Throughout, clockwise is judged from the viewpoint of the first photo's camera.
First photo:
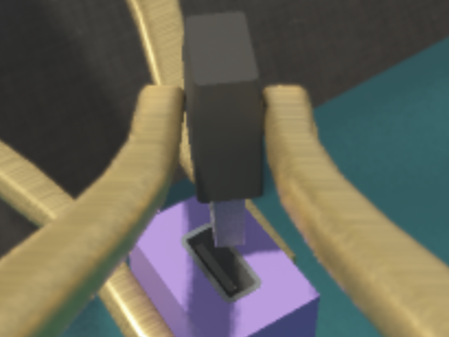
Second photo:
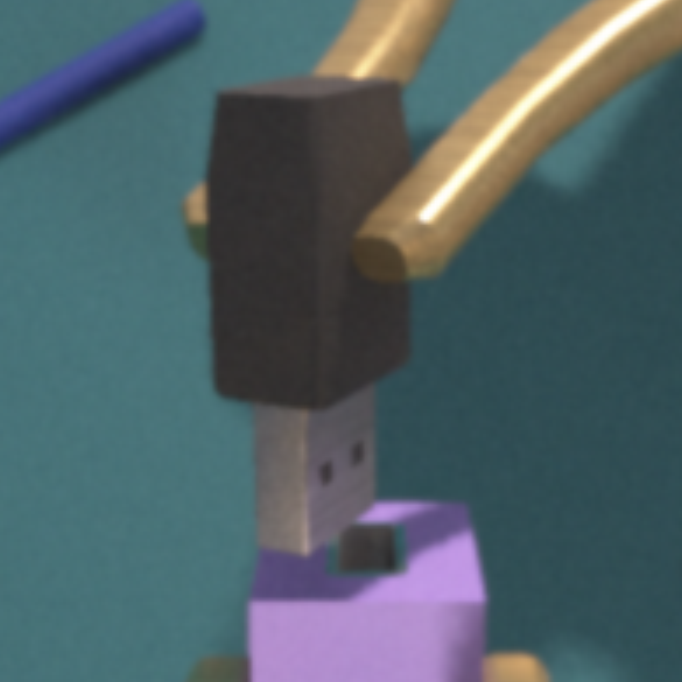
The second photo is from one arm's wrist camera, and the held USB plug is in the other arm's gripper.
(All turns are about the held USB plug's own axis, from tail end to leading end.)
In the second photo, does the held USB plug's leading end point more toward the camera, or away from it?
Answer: away
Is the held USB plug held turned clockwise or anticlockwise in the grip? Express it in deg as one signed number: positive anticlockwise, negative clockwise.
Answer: 7
